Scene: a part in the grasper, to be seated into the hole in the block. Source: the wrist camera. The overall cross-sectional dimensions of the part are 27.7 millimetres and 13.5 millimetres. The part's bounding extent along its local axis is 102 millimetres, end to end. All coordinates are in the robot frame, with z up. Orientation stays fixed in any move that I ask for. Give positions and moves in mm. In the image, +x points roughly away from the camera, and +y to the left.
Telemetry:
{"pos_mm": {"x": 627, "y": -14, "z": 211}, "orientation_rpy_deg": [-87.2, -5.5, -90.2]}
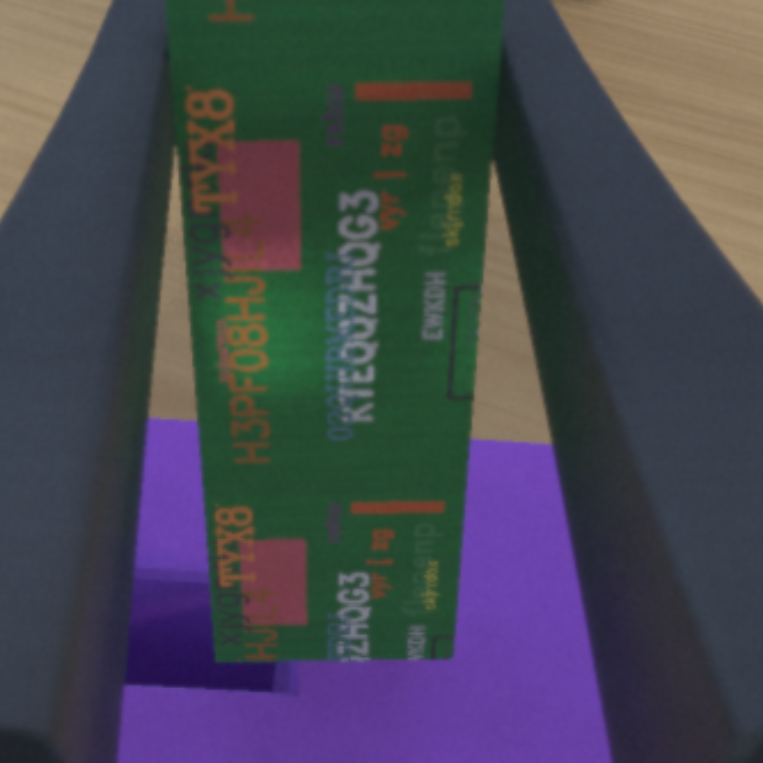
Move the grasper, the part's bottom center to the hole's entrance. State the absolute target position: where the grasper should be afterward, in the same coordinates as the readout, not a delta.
{"x": 631, "y": 5, "z": 202}
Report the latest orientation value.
[-87.2, -5.5, -90.2]
